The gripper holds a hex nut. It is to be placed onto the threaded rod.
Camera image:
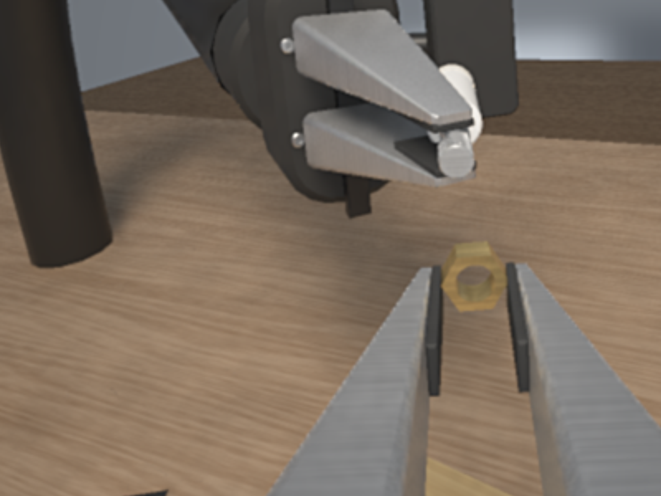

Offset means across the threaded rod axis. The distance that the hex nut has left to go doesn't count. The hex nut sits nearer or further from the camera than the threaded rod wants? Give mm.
Further, 25 mm.
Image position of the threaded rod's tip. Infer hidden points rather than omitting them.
(456, 162)
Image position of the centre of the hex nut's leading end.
(472, 268)
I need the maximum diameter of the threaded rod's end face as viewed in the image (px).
35
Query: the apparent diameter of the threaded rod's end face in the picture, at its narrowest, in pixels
33
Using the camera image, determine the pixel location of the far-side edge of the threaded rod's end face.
(457, 178)
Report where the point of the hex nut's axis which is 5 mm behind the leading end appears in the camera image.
(474, 279)
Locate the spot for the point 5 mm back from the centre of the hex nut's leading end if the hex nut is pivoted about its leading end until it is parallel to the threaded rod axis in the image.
(473, 279)
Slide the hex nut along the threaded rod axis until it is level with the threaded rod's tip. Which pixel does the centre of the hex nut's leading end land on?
(472, 266)
